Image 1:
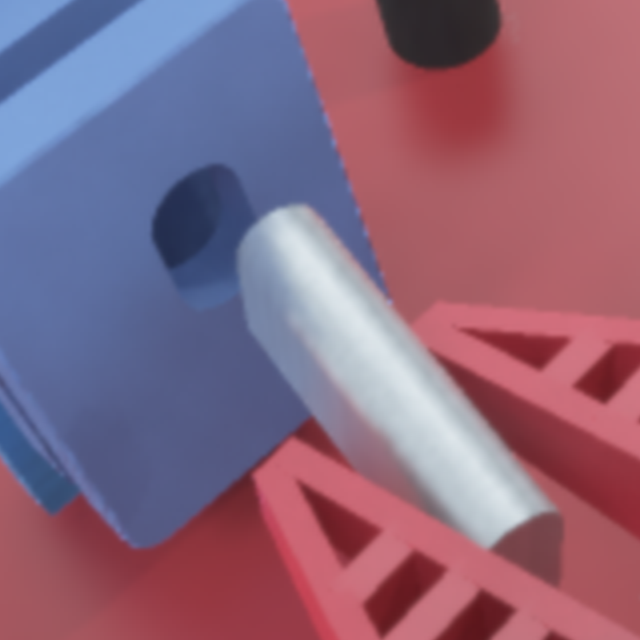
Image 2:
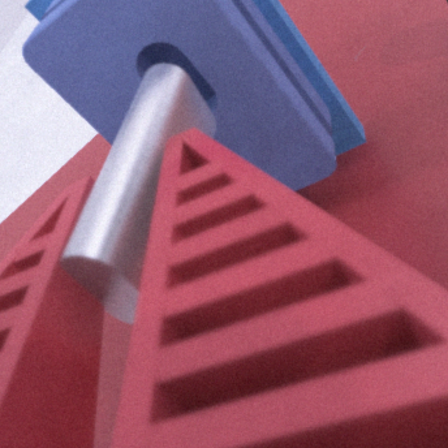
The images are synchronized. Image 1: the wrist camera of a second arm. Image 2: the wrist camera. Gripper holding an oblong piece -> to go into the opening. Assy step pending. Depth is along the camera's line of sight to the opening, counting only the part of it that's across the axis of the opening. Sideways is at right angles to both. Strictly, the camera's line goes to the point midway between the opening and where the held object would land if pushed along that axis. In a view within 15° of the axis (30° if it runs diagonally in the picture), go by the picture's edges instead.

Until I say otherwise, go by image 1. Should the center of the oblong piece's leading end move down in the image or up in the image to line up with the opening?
Down
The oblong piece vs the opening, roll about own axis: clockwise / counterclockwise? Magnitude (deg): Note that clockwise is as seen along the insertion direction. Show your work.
Across its tip, its midline runs from [242, 293] to [323, 253]
Matched to the opening, that would run from [243, 298] to [322, 249]
So it's rolled about 9° clockwise
Answer: Clockwise, 9°
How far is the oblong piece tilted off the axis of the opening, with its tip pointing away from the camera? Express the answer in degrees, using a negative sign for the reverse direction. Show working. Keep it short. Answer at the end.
If it were straight, the oblong piece would be seen about 56° from end-on
It's seen about 55° from end-on
Its tail end leans 56 - 55 = 1° toward the camera, so its tip points away from the camera
Answer: 1
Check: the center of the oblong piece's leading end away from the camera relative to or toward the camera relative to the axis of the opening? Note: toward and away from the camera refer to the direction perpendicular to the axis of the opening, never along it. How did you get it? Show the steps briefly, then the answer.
Image 1: tip at [283, 273], opening at [210, 239]
Image 2: tip at [181, 103], opening at [177, 83]
Let g be the gap along the axis, d the offset away from image 1's camera, and s the offset downward in image 1
s ≈ -2.1 mm
In image 1 it looks 7.0 mm out along the axis: 0.81 g + 0.59 d = 7.0
In image 2 it looks 1.5 mm across the axis (right is positive): 0.91 d - 0.43 s = 1.5
Solving: g = 8.2 mm, d = 0.7 mm
Answer: Away
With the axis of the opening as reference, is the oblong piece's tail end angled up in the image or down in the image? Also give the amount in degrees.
Down, 9°
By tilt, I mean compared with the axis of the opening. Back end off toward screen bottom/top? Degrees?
Toward screen bottom, 9°
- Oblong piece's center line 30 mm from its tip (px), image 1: [461, 501]
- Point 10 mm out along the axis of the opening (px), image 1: [277, 298]
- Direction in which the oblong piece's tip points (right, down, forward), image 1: [-0.59, -0.66, 0.46]
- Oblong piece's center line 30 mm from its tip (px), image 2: [131, 239]
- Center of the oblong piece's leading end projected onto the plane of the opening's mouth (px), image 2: [186, 78]
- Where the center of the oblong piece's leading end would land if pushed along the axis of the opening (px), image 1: [228, 225]
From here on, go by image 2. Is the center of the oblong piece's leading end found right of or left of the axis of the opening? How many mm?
Right, 1.5 mm
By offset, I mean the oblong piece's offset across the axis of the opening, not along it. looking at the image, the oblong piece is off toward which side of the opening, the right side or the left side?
the right side
